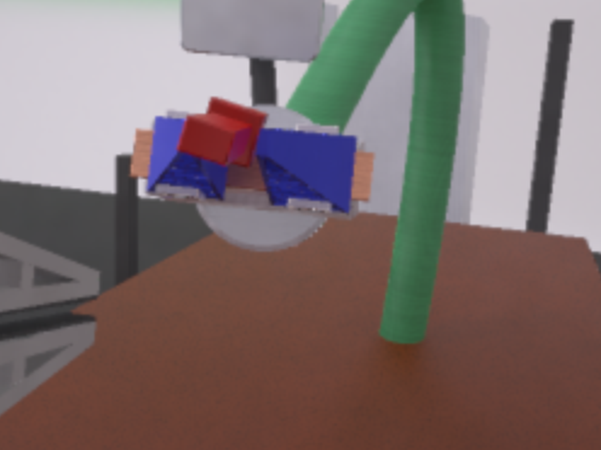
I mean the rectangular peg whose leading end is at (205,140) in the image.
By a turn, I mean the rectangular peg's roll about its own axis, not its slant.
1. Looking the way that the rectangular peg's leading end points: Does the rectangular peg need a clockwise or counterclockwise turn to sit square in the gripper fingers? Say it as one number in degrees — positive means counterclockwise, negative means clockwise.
-12

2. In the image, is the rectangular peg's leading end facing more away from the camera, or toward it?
toward
